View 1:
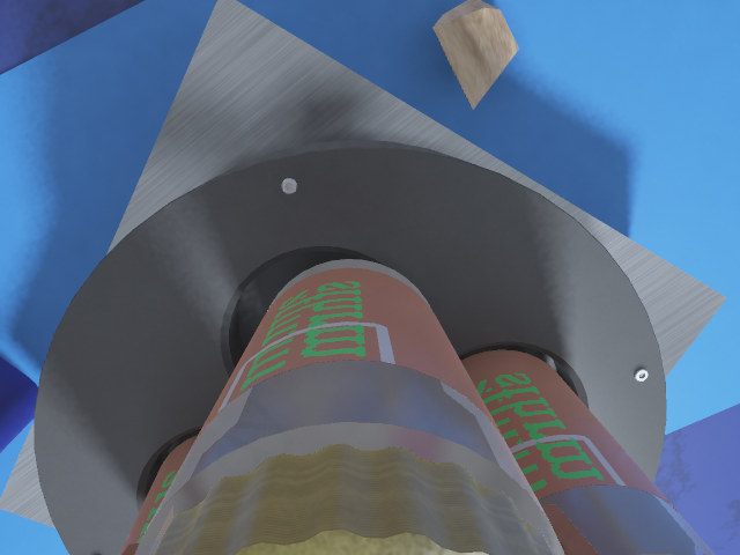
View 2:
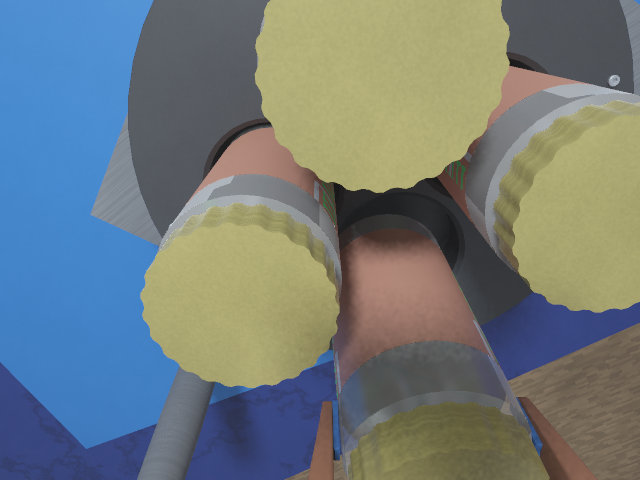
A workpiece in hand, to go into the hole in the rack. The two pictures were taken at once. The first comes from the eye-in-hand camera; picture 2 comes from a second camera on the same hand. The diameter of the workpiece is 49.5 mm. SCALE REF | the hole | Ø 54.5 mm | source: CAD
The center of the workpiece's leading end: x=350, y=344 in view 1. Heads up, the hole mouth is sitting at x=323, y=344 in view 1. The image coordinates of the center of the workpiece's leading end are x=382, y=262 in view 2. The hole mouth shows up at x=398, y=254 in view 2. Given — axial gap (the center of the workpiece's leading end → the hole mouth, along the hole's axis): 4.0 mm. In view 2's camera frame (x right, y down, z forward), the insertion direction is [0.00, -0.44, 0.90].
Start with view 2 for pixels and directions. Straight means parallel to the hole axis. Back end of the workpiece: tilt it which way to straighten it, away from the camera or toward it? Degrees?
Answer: Toward the camera, 5°

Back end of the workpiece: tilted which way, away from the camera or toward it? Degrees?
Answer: Away from the camera, 5°

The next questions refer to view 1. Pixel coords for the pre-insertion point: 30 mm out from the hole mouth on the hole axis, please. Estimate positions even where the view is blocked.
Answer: x=322, y=398

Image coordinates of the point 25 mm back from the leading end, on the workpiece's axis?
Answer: x=350, y=380

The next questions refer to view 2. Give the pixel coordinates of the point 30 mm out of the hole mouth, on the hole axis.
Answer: x=410, y=291

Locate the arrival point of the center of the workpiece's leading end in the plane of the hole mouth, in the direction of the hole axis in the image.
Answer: x=381, y=257

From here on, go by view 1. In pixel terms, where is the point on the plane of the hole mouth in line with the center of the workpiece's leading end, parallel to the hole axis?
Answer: x=349, y=338

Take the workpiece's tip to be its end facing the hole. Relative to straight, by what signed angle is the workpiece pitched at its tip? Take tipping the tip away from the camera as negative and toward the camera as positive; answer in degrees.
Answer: -5°
